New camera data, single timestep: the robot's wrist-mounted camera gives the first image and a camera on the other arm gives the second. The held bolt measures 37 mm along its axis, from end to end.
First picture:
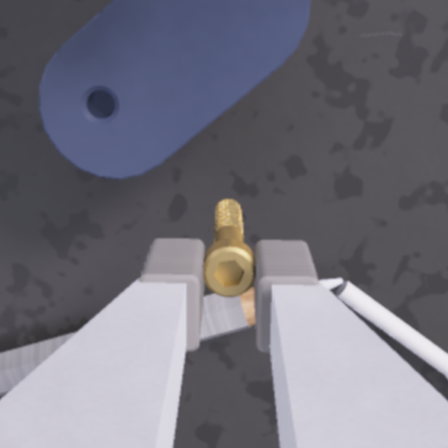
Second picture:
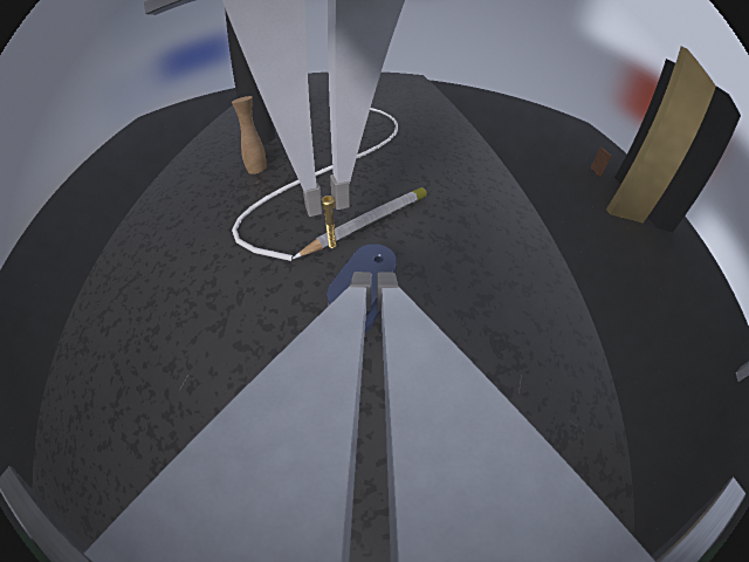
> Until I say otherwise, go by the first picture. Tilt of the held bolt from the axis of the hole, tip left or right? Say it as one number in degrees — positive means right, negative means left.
-1
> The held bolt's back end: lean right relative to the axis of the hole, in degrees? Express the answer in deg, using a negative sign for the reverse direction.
1
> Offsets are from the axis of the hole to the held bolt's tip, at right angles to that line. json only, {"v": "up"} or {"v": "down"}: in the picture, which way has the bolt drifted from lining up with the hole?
{"v": "down"}
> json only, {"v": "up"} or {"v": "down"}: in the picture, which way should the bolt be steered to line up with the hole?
{"v": "up"}
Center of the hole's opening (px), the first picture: (100, 105)
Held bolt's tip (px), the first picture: (228, 211)
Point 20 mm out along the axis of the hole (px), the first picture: (79, 122)
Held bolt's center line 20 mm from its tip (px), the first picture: (228, 240)
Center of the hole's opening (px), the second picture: (378, 258)
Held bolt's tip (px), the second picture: (332, 245)
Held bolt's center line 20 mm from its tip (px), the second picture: (330, 221)
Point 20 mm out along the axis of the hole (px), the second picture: (380, 235)
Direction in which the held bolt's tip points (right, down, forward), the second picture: [-0.04, 0.58, 0.82]
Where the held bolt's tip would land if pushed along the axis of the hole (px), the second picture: (332, 247)
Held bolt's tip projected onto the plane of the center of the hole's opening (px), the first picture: (228, 208)
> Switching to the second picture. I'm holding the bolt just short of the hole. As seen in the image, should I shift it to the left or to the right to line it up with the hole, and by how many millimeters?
To the right, 28.7 mm
